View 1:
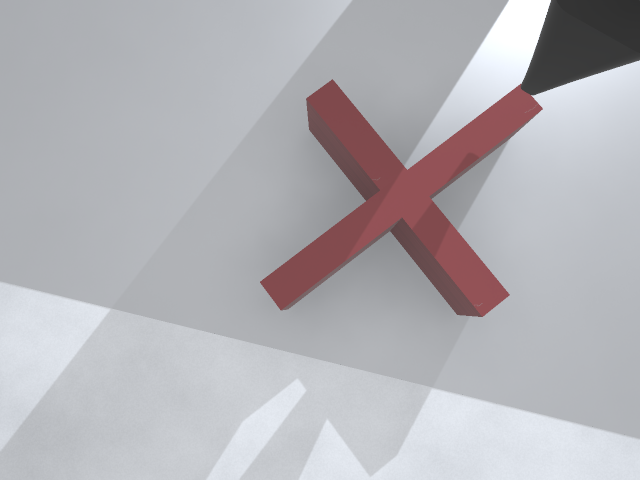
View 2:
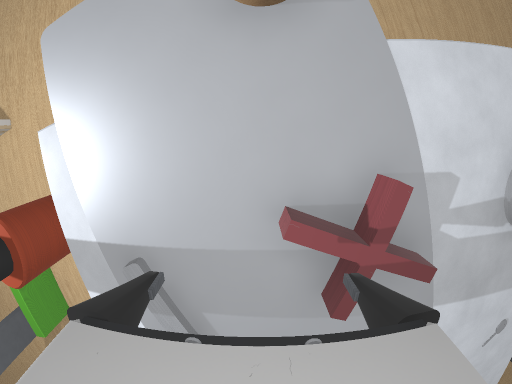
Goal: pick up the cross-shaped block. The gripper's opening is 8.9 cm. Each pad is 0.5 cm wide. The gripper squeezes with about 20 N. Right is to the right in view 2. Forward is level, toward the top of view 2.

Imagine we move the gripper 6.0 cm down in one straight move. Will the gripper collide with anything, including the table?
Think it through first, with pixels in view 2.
Path of the gripper's tip: [253, 280] to [254, 235]
Height above the table: 8.3 cm to 2.3 cm
After 4.9 cm, a finger hits the cross-shaped block at [321, 238].
Answer: Yes
